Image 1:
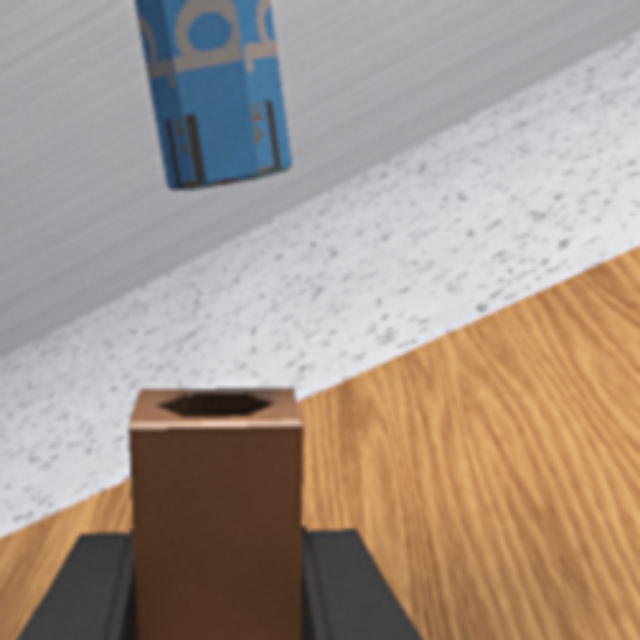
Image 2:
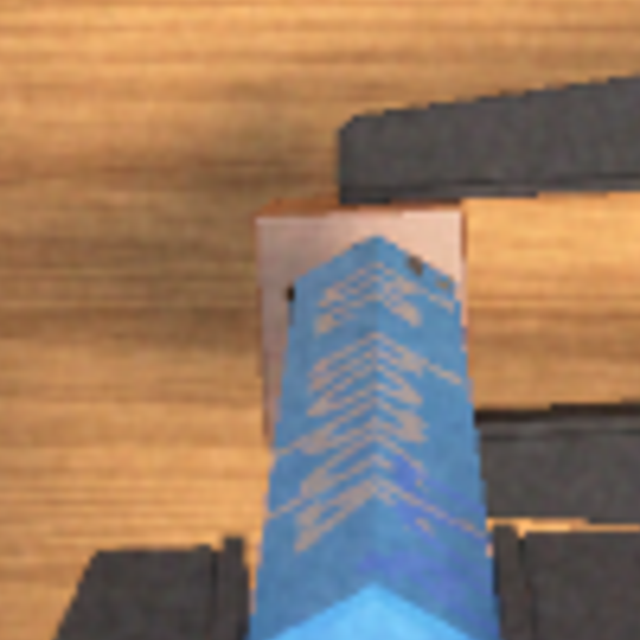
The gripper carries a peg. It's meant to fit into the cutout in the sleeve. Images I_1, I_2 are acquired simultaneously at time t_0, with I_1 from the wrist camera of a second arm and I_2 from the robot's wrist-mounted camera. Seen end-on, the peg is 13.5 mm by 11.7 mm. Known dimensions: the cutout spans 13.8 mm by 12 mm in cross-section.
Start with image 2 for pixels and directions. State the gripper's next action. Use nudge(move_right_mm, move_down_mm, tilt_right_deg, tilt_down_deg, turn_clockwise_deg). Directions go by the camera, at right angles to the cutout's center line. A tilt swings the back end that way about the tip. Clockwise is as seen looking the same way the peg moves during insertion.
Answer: nudge(-1.0, 2.0, 0, -9, -3)
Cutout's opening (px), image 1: (215, 403)
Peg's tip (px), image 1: (230, 181)
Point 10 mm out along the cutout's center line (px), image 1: (214, 315)
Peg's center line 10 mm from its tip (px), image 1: (214, 78)
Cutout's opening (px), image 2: (363, 329)
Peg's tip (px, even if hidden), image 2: (375, 324)
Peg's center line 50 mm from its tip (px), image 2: (375, 517)
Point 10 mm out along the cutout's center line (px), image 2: (363, 338)
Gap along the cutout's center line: 24 mm
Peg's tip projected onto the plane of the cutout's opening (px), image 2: (375, 304)
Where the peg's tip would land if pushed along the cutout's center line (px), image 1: (233, 405)
